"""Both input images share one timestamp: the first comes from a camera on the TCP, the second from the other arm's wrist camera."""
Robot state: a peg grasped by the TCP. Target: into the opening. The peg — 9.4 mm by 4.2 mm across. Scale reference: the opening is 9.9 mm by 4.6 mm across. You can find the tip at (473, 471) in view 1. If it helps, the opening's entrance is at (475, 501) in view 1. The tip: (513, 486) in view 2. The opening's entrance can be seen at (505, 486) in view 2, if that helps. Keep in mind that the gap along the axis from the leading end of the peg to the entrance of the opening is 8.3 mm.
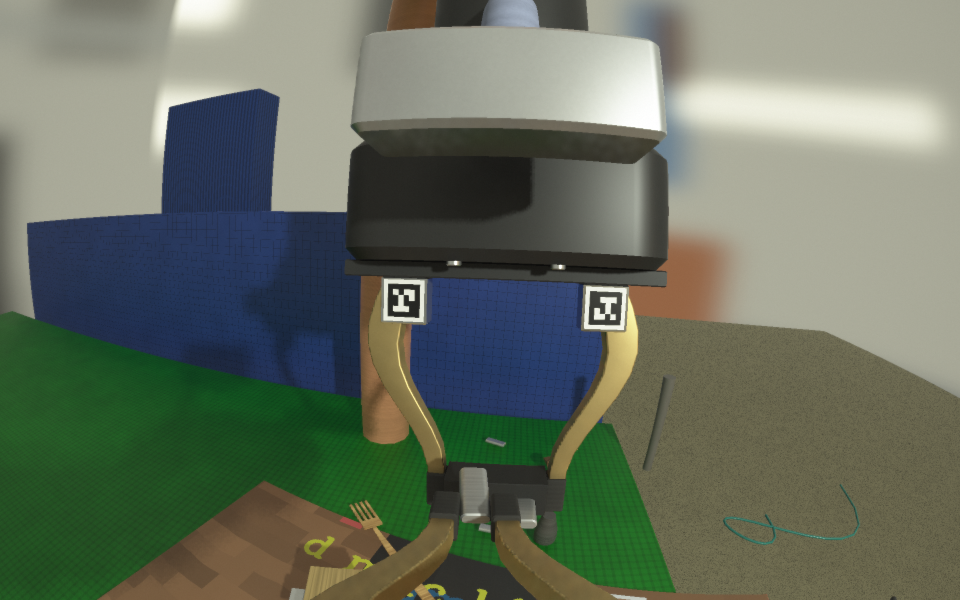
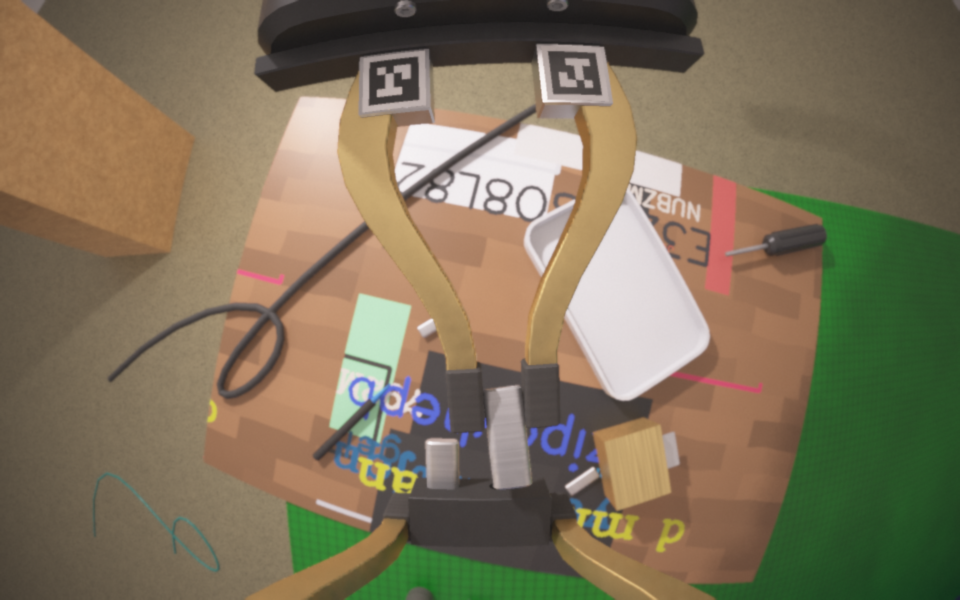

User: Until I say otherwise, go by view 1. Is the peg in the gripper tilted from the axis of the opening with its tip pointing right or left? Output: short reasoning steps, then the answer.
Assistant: Tip at (473, 471)
20 mm back along its center line: (475, 509)
If it were straight, that would be at (467, 502)
The difference has a component of 8.6 px right
At about 3.29 px/mm, that's 8.6 / 3.29 = 2.6 mm
Its tail end leans asin(2.6 / 20) = 7° that way, so its tip points left
Final answer: Left
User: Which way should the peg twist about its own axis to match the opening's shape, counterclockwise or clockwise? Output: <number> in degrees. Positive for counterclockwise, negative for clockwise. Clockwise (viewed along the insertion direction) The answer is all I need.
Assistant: 2
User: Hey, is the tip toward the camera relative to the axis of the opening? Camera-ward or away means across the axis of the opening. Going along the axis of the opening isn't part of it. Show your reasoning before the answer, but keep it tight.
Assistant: View 1: tip at (473, 471), opening at (475, 501)
View 2: tip at (513, 486), opening at (505, 486)
Let g be the gap along the axis, d the offset away from view 1's camera, and s the offset to the right in view 1
s ≈ -2.4 mm
In view 1 it looks -10.3 mm out along the axis: 0.55 g + 0.83 d + 0.01 s = -10.3
In view 2 it looks -0.1 mm out along the axis: 0.91 g + 0.42 d + 0.02 s = -0.1
Solving: g = 8.1 mm, d = -17.8 mm
Final answer: Yes
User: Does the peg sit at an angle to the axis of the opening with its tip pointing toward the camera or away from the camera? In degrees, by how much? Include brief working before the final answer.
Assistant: Tip at (473, 471)
20 mm back along its center line: (475, 509)
If it were straight, that would be at (467, 502)
The difference has a component of 6.5 px away from the camera
At about 2.61 px/mm, that's 6.5 / 2.61 = 2.5 mm
Its tail end leans asin(2.5 / 20) = 7° that way, so its tip points toward the camera
Final answer: Toward, 7°
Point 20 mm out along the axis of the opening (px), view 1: (470, 531)
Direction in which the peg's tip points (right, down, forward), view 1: [-0.05, -0.23, 0.97]
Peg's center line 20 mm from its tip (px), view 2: (503, 407)
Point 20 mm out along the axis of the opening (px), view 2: (507, 421)
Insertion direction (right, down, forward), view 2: [0.00, 1.00, -0.01]
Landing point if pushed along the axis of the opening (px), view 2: (512, 515)
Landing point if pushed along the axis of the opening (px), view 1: (474, 460)
